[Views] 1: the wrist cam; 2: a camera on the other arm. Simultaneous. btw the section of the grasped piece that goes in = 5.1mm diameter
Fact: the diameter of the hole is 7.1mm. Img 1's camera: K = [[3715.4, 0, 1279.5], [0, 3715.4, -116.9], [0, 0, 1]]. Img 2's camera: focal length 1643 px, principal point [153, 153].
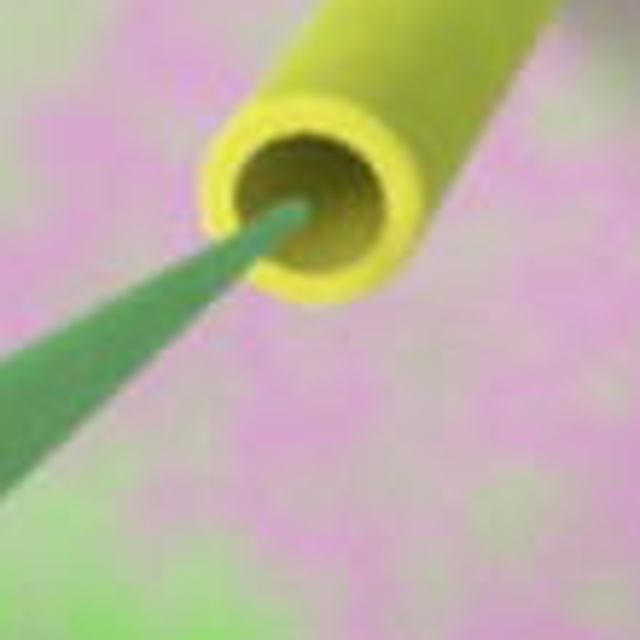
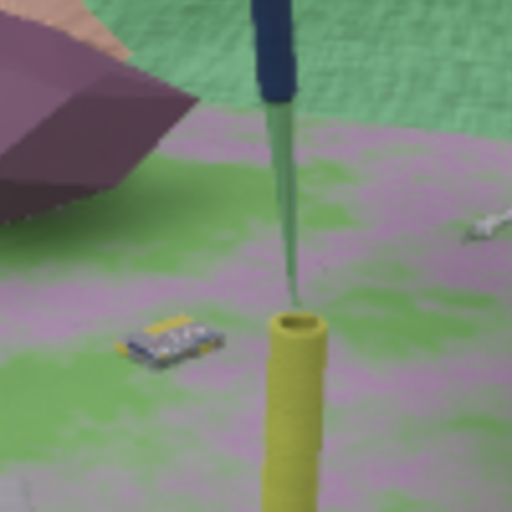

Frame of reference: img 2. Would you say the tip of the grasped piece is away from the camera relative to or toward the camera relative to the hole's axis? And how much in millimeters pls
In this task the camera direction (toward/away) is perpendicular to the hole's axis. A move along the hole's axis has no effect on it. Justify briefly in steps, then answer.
Img 2: tip at [295, 307], hole at [299, 322]
Img 1: tip at [298, 209], hole at [309, 204]
Let g be the gap along the axis, d the offset away from img 2's camera, and s the offset to the right in img 2
s ≈ -0.8 mm
In img 2 it looks 2.6 mm out along the axis: 0.92 g + 0.4 d = 2.6
In img 1 it looks 0.4 mm out along the axis: 0.43 g - 0.59 d + 0.68 s = 0.4
Solving: g = 2.7 mm, d = 0.3 mm
Answer: 0.3 mm away
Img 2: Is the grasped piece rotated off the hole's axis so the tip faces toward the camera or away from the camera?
away
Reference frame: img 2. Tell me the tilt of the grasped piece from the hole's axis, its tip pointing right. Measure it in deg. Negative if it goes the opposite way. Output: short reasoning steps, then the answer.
Tip at [295, 307]
50 mm back along its center line: [273, 33]
If it were straight, that would be at [310, 25]
The difference has a component of 36.2 px left
At about 6.16 px/mm, that's 36.2 / 6.16 = 5.9 mm
Its rear end leans asin(5.9 / 50) = 7° that way, so its tip points right
Answer: 7
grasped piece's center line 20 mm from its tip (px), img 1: [117, 339]
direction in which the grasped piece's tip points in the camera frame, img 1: [0.10, -0.17, 0.98]
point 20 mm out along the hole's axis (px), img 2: [305, 213]
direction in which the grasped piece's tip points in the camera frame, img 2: [0.10, 0.92, 0.38]
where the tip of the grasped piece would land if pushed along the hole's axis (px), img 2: [294, 321]
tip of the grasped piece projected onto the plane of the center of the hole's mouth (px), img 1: [313, 188]
